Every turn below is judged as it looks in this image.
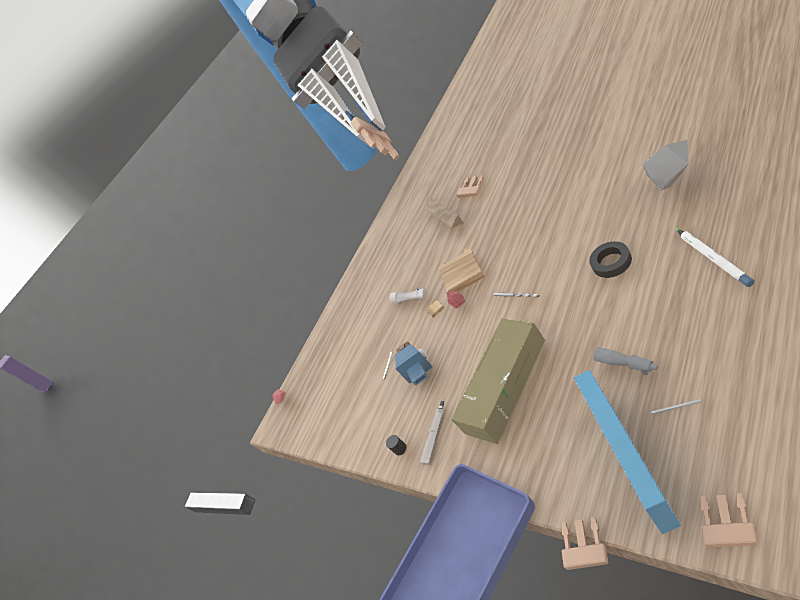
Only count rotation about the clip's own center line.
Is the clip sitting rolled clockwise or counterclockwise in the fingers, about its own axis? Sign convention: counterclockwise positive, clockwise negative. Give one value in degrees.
+10
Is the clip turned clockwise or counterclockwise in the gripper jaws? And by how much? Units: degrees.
Counterclockwise, 10°
